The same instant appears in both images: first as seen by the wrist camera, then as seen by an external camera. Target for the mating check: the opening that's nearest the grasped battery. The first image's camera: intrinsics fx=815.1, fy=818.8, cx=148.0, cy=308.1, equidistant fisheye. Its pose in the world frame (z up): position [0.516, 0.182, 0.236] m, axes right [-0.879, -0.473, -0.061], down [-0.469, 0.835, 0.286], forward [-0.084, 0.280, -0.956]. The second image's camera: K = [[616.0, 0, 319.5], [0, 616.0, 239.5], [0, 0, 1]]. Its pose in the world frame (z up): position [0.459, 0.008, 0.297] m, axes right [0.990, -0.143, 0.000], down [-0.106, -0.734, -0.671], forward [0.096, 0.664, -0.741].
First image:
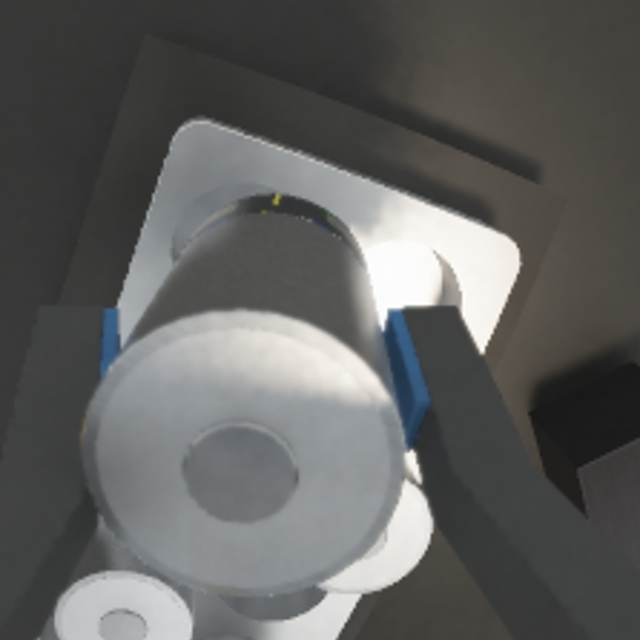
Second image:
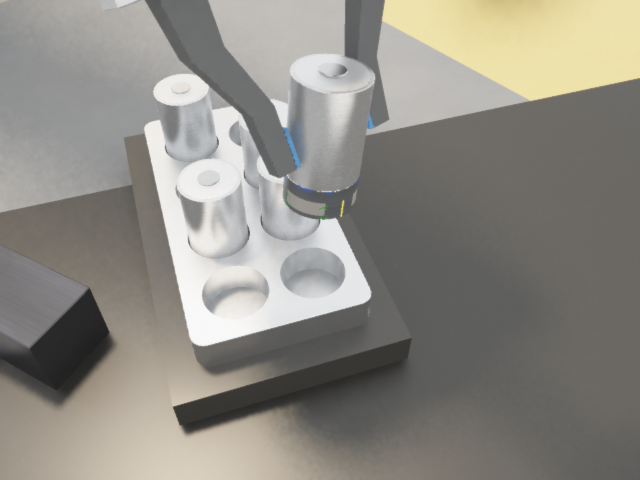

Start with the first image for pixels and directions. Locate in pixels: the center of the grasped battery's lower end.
(273, 290)

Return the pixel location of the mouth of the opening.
(242, 253)

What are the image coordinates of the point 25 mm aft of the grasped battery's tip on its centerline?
(264, 342)

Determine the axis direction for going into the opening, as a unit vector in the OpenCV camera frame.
[0.06, -0.29, 0.96]

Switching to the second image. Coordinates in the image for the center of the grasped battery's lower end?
(318, 196)

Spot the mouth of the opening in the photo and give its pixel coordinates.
(312, 272)

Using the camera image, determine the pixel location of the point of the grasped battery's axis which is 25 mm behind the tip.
(324, 150)

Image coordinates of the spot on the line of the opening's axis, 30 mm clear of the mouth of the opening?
(312, 234)

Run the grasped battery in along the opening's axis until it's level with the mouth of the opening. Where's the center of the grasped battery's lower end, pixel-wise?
(319, 283)

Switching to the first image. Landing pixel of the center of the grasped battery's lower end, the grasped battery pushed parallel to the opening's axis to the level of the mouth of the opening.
(250, 221)

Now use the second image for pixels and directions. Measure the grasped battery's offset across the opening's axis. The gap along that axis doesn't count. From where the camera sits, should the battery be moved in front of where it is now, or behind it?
behind

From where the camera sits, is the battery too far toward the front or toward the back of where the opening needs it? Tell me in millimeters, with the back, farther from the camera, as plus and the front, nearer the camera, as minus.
-7.6 mm

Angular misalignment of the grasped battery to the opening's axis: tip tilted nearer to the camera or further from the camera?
nearer

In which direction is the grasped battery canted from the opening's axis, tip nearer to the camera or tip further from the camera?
nearer

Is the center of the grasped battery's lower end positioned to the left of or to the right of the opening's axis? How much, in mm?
3.2 mm right

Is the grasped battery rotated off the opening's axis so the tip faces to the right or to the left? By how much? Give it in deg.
5° left

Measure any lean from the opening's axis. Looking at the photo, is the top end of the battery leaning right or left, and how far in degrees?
Right, 5°
